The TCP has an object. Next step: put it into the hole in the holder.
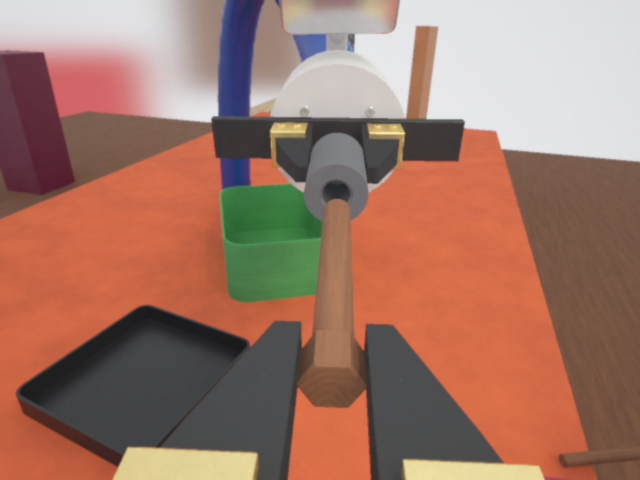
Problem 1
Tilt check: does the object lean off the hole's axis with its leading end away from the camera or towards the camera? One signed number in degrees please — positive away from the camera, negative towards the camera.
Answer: 0

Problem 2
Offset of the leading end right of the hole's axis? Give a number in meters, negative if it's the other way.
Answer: 0.0005

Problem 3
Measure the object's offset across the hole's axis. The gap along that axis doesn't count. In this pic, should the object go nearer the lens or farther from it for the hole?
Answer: Farther

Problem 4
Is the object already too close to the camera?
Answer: Yes

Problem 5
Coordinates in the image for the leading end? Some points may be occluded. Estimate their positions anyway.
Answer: (336, 210)

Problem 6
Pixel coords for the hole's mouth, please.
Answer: (336, 195)

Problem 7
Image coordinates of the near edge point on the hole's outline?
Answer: (336, 182)

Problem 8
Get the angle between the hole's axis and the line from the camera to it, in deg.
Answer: 24°

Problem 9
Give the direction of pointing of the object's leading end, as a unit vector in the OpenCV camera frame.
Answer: [0.05, -0.49, 0.87]

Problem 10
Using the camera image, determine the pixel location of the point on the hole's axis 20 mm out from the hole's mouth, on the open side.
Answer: (335, 218)

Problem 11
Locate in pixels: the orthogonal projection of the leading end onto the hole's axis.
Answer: (335, 218)

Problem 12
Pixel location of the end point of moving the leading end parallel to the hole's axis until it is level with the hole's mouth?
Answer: (337, 188)

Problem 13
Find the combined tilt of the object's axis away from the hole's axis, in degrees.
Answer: 0°
